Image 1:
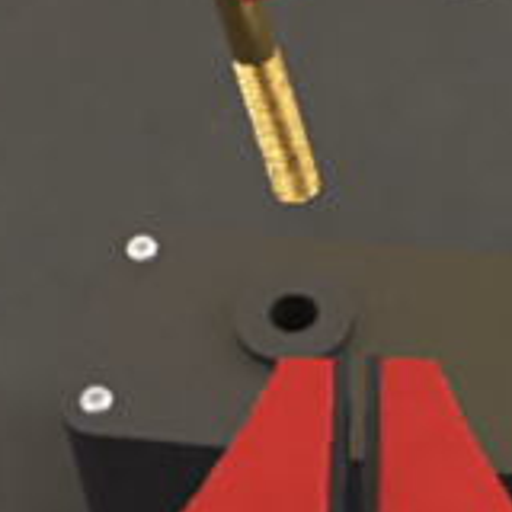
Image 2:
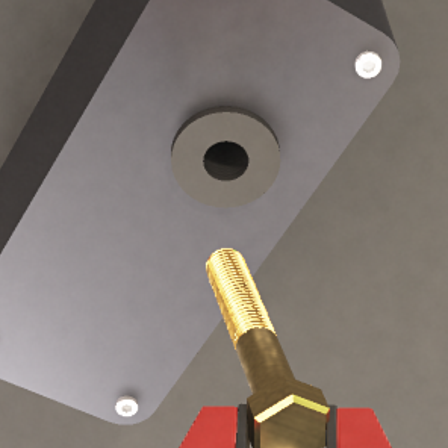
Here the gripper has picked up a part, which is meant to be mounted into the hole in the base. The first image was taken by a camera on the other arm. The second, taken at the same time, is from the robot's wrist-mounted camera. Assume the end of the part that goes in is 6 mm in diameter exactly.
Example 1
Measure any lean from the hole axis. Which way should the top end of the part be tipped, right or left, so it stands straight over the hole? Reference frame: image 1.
It should be tipped right.
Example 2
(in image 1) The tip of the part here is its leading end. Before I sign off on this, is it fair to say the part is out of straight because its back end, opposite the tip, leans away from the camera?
Yes
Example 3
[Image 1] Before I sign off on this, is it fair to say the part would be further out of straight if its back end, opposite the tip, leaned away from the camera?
Yes
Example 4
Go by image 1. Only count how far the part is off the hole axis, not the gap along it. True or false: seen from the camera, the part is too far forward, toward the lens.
True
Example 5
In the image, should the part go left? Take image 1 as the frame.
Yes
